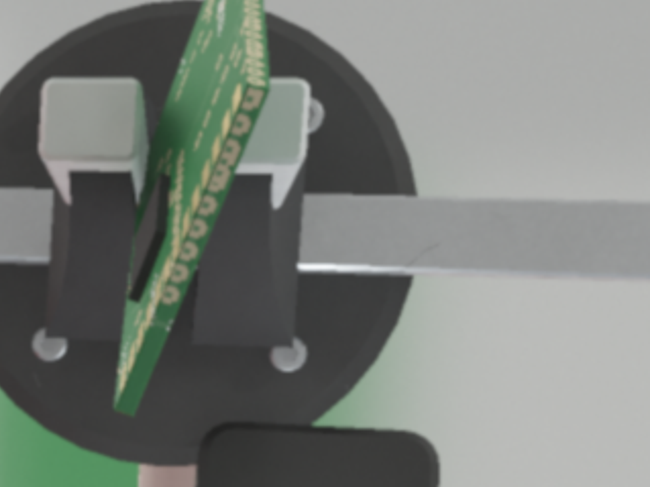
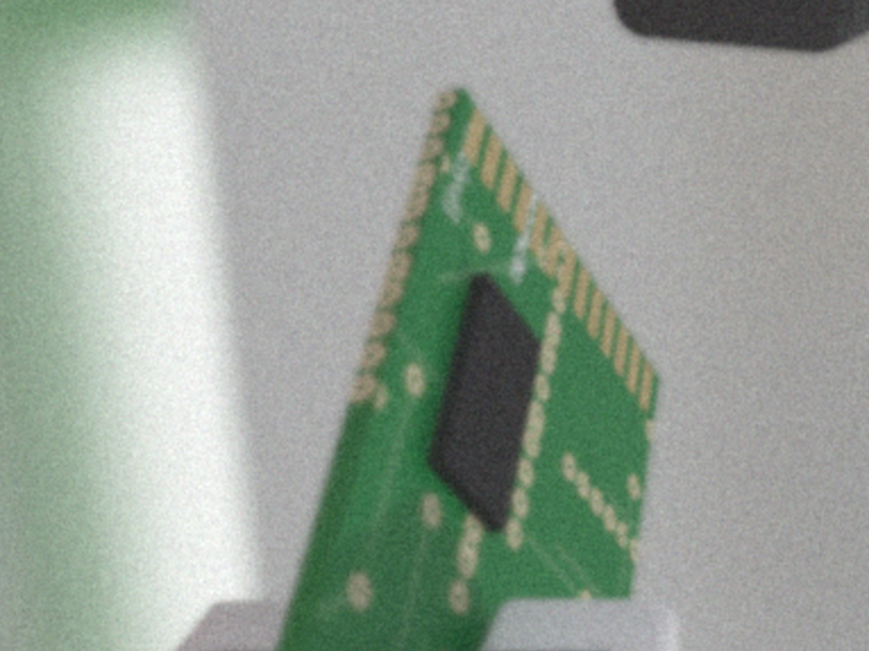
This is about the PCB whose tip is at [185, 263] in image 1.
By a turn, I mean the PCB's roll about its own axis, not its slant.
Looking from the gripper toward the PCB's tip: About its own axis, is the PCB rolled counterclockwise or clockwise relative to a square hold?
counterclockwise

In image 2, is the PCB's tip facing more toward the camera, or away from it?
away

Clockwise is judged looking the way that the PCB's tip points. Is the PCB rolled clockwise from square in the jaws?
no
